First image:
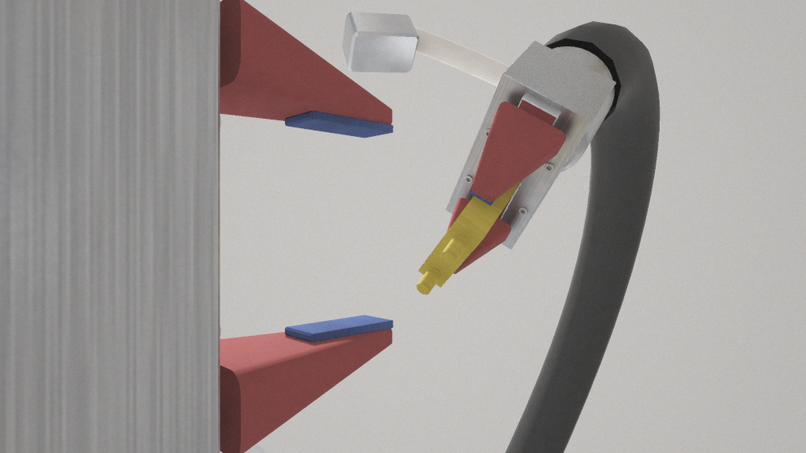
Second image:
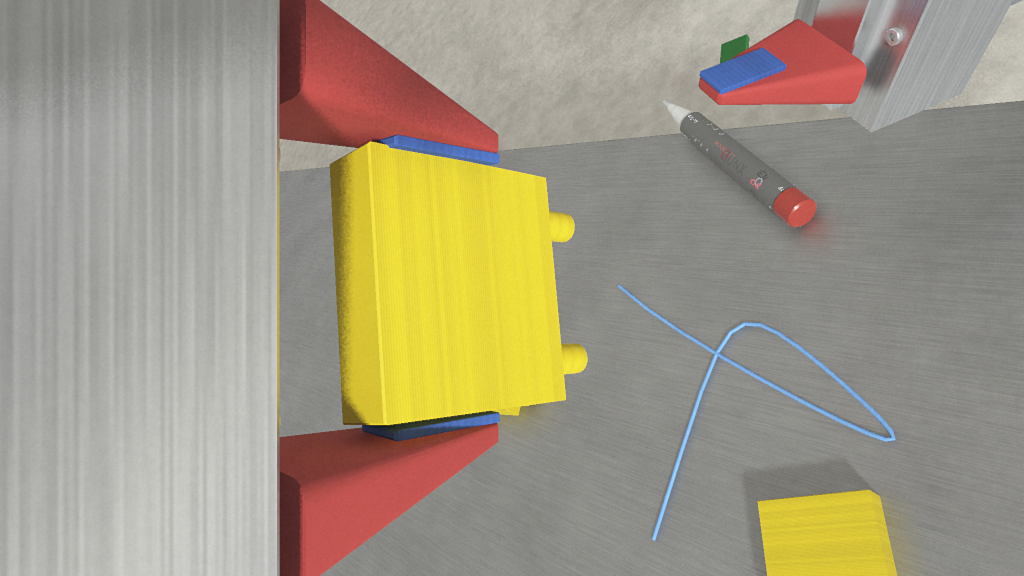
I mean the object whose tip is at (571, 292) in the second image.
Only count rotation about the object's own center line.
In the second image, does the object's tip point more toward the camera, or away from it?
away
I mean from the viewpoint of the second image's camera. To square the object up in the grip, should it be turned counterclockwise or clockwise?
clockwise
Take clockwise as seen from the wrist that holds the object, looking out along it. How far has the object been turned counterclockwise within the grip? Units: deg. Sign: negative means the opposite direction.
8
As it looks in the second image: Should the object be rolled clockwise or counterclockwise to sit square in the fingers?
clockwise
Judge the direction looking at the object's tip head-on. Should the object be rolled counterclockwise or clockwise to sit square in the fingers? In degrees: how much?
8 degrees counterclockwise
